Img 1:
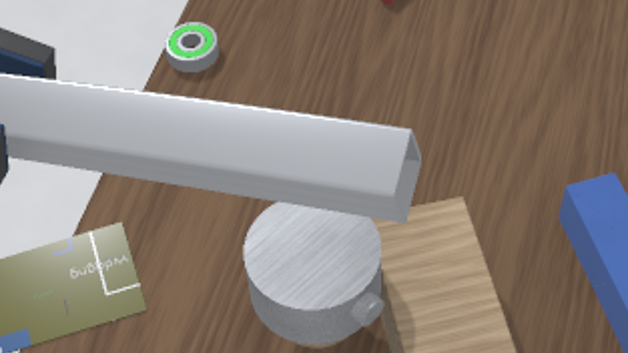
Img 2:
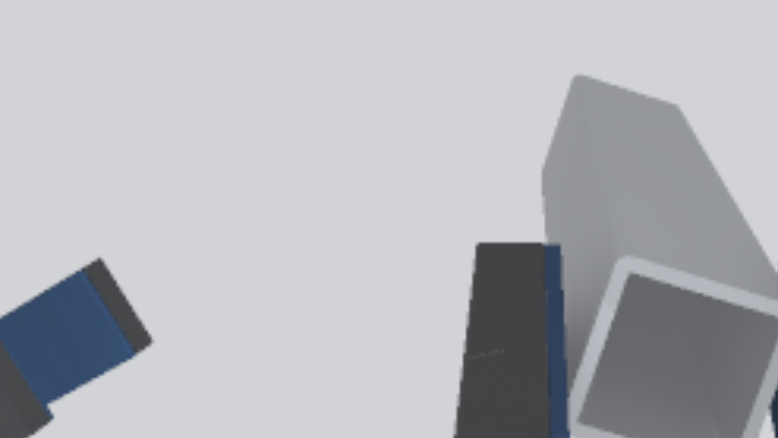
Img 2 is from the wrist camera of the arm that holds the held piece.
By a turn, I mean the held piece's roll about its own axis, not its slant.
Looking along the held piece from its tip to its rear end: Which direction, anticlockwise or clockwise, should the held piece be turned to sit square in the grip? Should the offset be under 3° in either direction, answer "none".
Clockwise
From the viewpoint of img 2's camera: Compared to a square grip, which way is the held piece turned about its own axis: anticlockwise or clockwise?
Clockwise
